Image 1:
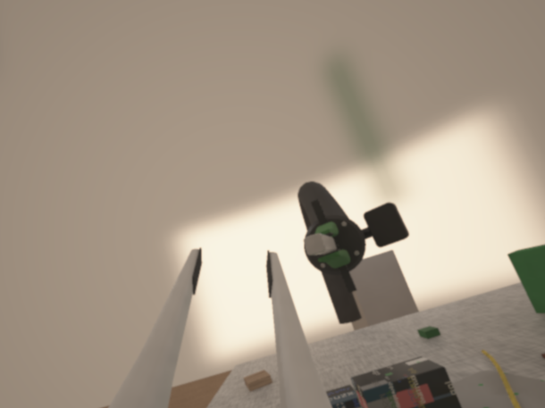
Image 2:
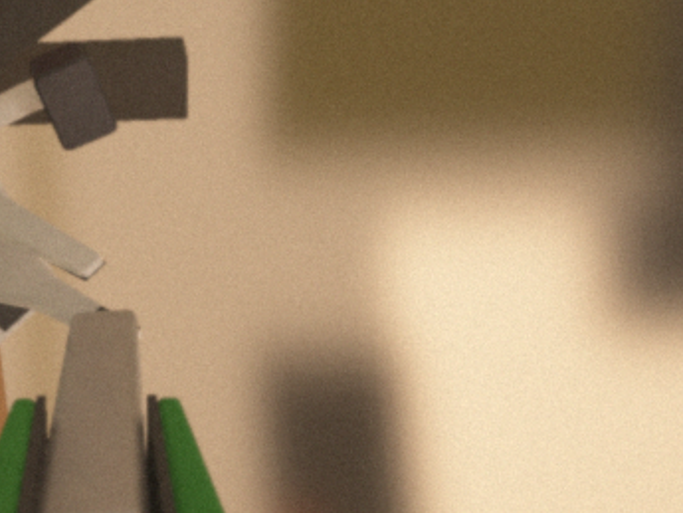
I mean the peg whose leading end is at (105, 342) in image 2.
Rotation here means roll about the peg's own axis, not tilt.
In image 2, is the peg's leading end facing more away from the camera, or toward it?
Away
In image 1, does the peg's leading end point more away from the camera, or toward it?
Toward
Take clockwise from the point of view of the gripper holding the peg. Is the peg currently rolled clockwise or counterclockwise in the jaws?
Counterclockwise
